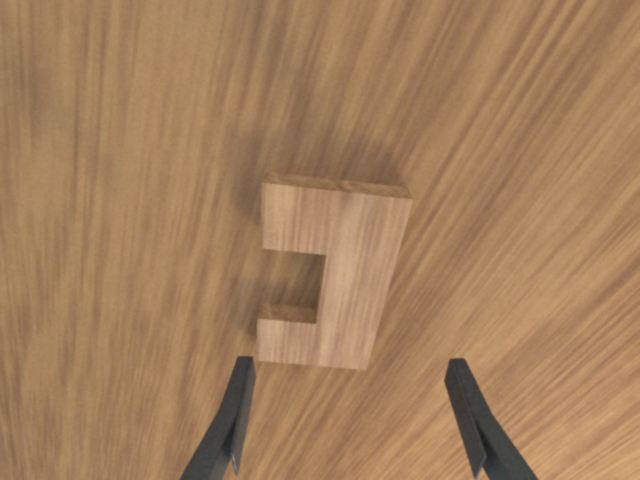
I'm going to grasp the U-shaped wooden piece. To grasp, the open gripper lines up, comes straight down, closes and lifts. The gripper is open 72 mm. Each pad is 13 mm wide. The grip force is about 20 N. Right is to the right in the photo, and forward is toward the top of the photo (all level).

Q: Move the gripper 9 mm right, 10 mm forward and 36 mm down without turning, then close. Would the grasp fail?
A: No

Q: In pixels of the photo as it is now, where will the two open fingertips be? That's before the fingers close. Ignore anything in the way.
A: (286, 285) and (450, 286)

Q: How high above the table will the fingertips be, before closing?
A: 6 mm
